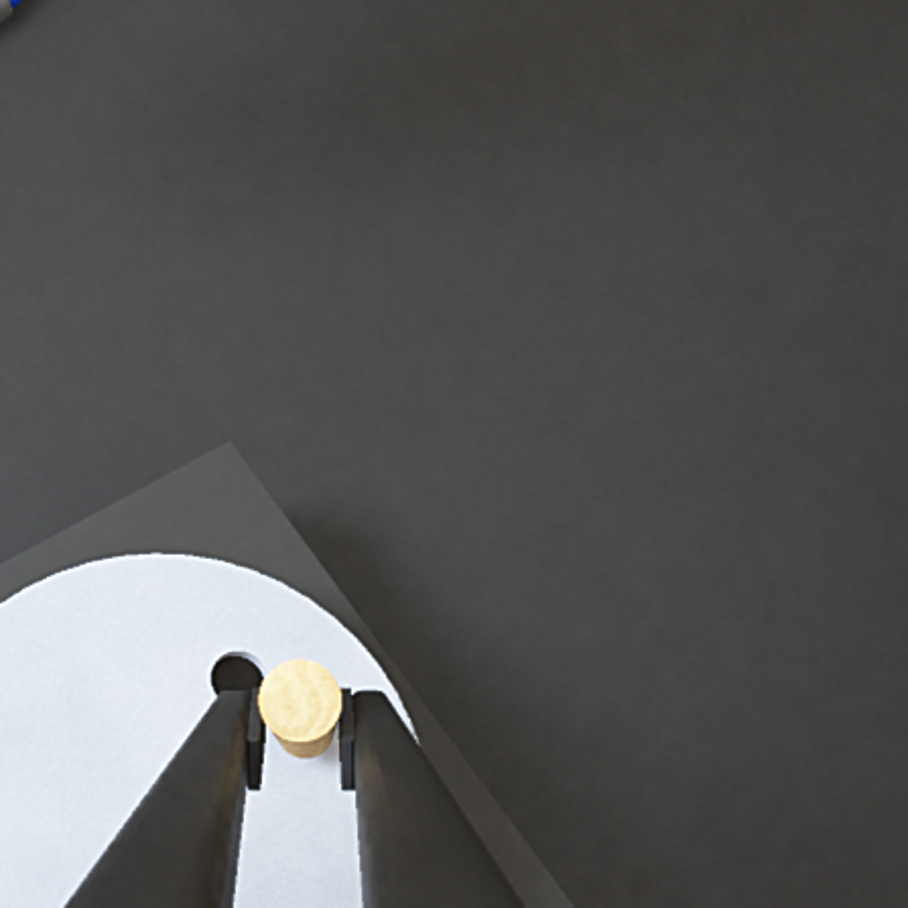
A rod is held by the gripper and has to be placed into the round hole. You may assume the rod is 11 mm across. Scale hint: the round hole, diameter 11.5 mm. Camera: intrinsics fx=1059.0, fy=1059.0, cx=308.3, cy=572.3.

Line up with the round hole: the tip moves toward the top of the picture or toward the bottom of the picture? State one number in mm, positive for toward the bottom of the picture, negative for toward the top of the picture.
-10.3
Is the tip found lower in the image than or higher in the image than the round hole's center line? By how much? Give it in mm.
10.3 mm lower
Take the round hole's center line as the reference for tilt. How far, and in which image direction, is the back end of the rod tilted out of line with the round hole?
15° to the left
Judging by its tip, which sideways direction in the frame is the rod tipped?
Right
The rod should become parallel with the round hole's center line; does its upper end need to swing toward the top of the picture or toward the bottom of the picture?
Up
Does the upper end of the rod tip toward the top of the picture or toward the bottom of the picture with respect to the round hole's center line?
Down
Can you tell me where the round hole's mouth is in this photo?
(239, 679)
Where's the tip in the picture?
(305, 729)
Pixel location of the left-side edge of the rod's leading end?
(276, 728)
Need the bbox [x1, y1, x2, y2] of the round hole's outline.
[210, 650, 268, 707]
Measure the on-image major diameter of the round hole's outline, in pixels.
59
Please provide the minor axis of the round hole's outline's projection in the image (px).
56
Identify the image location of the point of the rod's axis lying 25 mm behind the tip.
(303, 719)
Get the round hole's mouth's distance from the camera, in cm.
20.6 cm
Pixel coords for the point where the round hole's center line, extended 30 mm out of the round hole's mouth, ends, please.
(273, 629)
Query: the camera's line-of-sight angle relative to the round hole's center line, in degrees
20
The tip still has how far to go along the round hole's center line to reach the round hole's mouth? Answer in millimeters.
4.8 mm
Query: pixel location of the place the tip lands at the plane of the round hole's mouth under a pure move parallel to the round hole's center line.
(299, 735)
